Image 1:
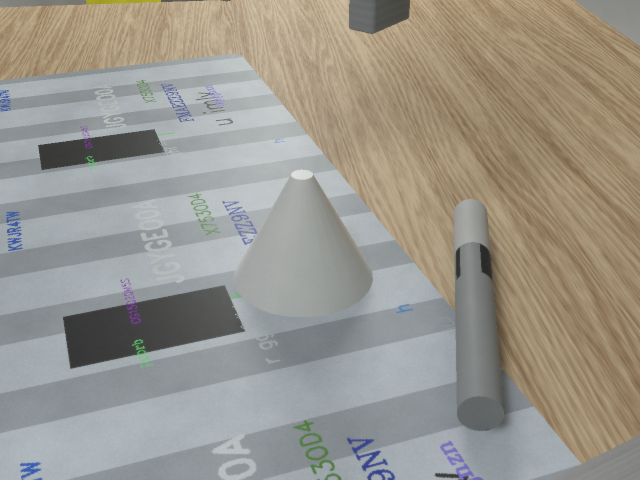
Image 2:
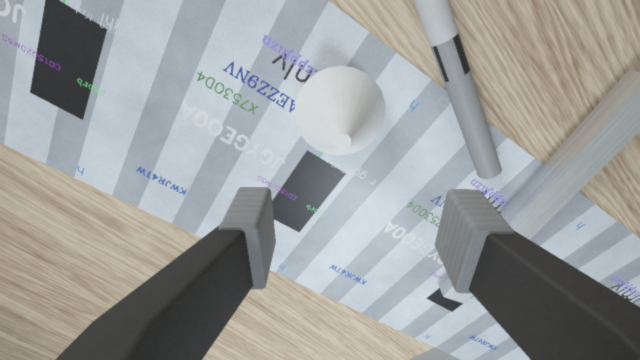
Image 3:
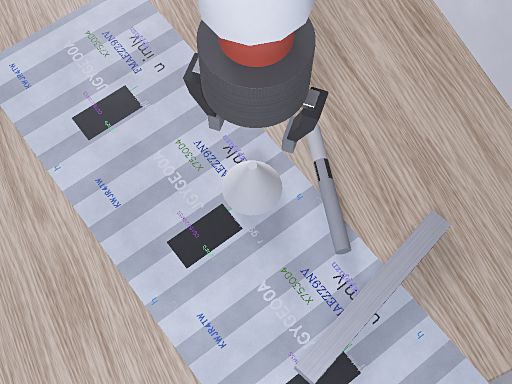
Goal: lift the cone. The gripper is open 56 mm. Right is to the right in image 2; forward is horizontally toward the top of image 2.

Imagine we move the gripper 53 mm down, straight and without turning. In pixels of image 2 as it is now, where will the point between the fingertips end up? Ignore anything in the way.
(347, 153)

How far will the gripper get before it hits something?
All the way

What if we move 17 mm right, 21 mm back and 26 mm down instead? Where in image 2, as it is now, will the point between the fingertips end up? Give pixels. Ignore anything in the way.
(387, 221)

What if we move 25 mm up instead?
(363, 274)
